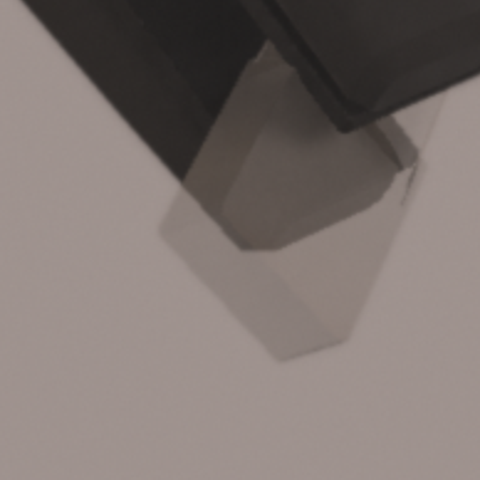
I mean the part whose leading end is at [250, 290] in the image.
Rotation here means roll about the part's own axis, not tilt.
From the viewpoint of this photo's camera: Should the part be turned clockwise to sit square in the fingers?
No
